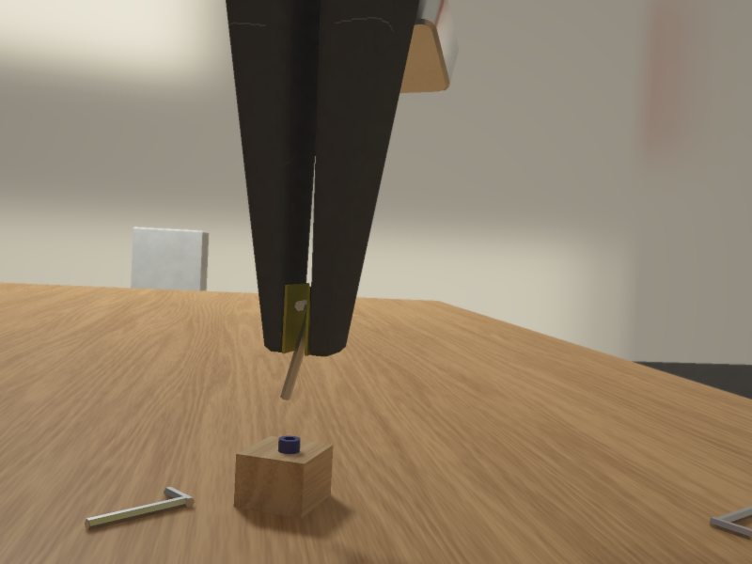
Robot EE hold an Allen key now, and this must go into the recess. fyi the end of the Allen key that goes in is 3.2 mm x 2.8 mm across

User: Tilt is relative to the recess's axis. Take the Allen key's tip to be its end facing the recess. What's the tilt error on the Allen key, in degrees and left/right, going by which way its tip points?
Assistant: 14° left

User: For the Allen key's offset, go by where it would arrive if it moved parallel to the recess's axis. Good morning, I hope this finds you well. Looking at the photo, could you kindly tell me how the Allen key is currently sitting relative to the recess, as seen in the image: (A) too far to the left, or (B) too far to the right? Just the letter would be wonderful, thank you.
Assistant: A

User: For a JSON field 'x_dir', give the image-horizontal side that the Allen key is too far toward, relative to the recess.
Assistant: left

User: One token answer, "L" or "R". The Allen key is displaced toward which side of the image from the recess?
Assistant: L

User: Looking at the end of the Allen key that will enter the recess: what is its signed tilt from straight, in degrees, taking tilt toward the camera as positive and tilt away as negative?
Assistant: -6°
